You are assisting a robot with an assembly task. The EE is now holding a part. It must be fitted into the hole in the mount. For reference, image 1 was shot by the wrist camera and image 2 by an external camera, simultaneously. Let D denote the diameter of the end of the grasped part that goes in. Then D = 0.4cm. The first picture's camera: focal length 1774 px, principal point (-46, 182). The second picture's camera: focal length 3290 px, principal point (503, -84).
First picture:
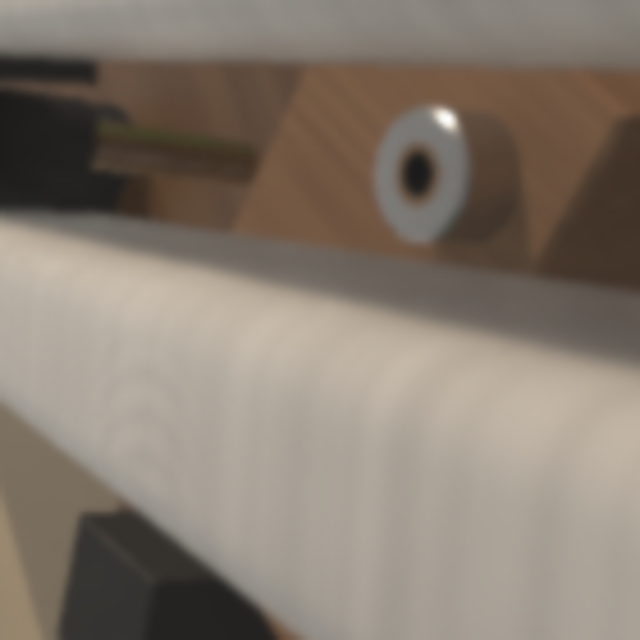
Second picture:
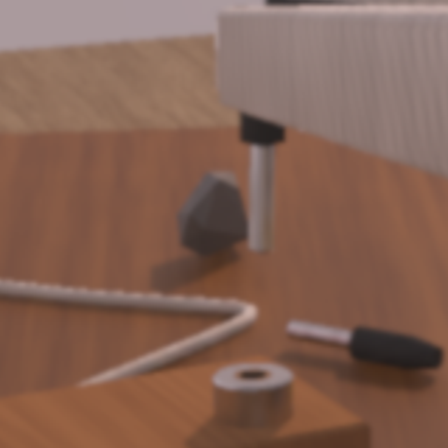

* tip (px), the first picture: (250, 164)
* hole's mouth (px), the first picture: (417, 174)
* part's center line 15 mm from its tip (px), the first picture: (106, 145)
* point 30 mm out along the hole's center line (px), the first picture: (151, 160)
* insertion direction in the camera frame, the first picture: [0.89, 0.04, 0.45]
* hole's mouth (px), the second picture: (252, 375)
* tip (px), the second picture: (261, 251)
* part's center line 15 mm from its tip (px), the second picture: (262, 159)
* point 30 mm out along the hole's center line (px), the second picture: (249, 194)
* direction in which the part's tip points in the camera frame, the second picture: [-0.02, 0.99, 0.12]
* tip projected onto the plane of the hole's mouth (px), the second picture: (263, 376)
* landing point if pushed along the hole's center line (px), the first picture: (432, 174)

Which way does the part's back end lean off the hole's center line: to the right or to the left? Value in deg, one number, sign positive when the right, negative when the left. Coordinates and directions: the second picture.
2

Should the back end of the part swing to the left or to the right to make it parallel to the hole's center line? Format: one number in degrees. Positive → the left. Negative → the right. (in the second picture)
2

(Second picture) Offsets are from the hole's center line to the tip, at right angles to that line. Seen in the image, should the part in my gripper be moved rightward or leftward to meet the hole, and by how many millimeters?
Leftward, 1.8 mm

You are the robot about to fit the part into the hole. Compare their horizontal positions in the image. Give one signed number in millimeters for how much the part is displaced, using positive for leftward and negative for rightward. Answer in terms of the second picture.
-1.8 mm

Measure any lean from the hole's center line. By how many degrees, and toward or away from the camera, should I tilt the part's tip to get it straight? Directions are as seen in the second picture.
3 degrees, away from the camera.

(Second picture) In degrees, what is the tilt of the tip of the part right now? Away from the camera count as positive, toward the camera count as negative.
-3°

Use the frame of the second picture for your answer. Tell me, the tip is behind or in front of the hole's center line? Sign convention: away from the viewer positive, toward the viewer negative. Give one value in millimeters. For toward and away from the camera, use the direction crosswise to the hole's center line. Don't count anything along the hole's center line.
-1.1

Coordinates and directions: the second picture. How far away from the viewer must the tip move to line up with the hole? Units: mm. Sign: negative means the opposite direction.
1.1
